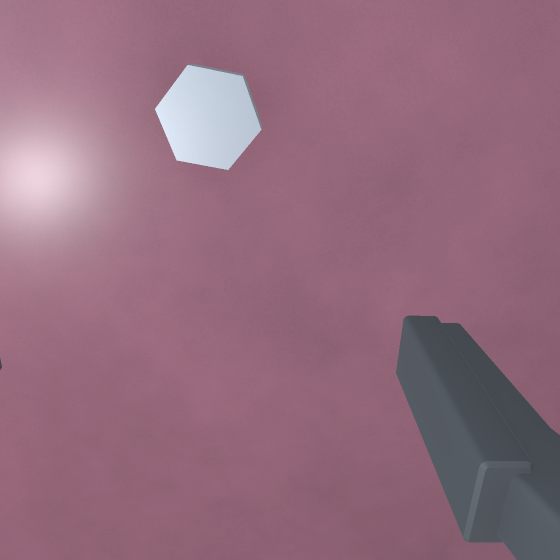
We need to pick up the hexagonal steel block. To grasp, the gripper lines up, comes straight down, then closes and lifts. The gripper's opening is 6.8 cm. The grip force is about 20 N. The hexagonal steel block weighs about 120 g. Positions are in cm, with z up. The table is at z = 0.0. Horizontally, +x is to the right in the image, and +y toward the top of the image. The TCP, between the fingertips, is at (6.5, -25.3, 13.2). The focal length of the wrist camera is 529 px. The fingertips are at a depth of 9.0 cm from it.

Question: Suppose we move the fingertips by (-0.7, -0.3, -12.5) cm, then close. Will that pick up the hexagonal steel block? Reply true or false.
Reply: false
